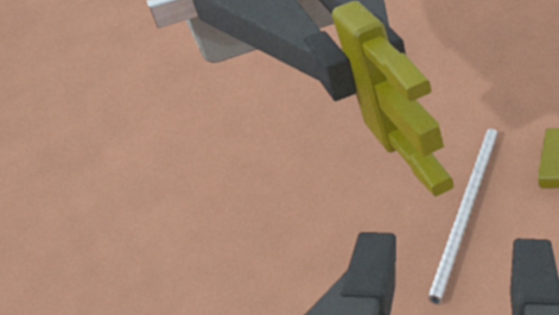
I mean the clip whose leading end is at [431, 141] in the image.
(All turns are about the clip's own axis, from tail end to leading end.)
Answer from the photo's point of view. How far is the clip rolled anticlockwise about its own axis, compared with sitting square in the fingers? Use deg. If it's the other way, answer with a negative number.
+3
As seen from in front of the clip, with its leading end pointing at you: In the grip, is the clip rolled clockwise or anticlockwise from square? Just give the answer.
Anticlockwise
